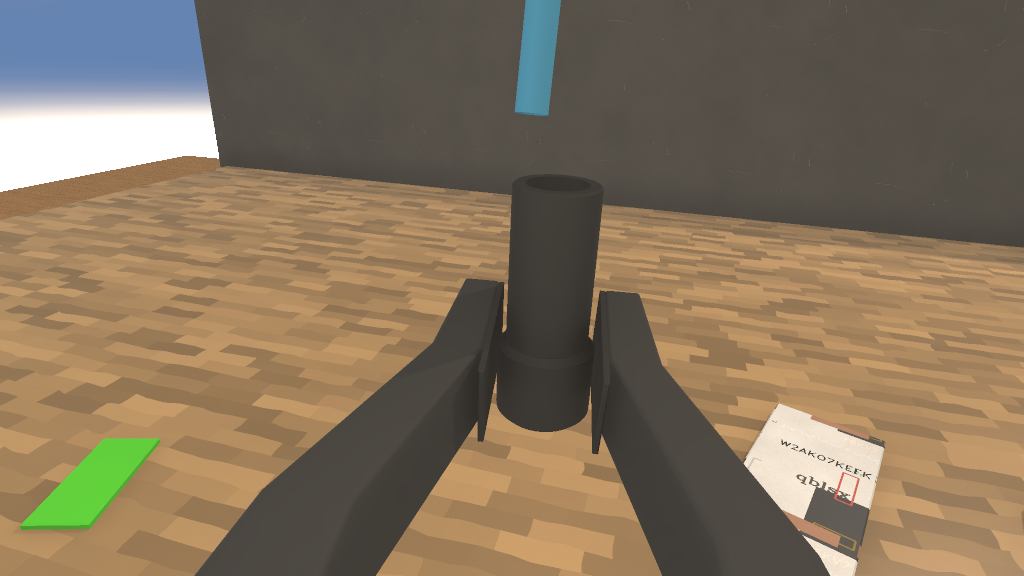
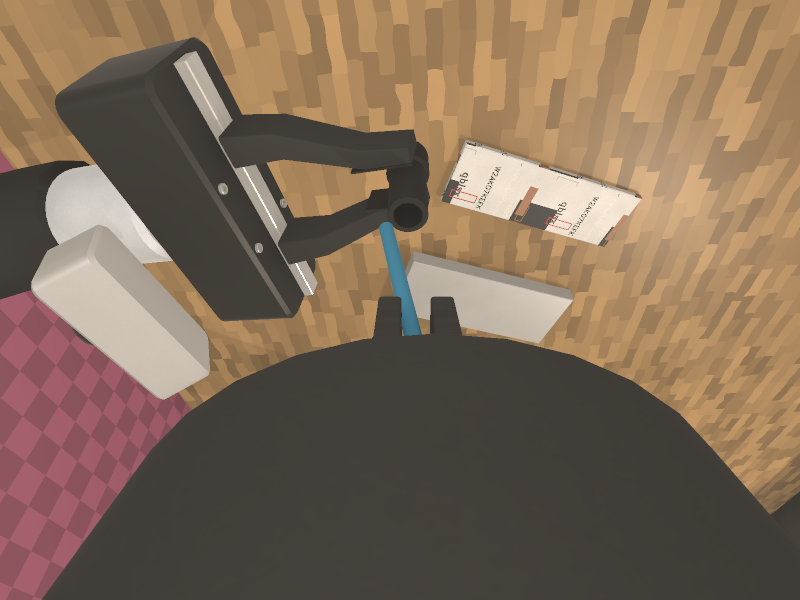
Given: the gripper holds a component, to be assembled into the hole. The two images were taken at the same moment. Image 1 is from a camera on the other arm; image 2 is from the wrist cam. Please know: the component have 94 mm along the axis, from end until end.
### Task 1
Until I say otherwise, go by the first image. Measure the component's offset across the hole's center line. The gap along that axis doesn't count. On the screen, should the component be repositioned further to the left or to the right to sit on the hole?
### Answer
It should be repositioned further to the right.
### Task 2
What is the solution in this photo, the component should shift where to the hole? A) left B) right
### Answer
B
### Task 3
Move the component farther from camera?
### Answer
Yes
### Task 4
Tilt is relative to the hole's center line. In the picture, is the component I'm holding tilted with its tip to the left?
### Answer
Yes
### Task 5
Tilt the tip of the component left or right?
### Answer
Right
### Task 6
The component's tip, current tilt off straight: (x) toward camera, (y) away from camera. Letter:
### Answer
x
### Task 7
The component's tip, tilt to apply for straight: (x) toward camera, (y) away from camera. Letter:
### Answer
y
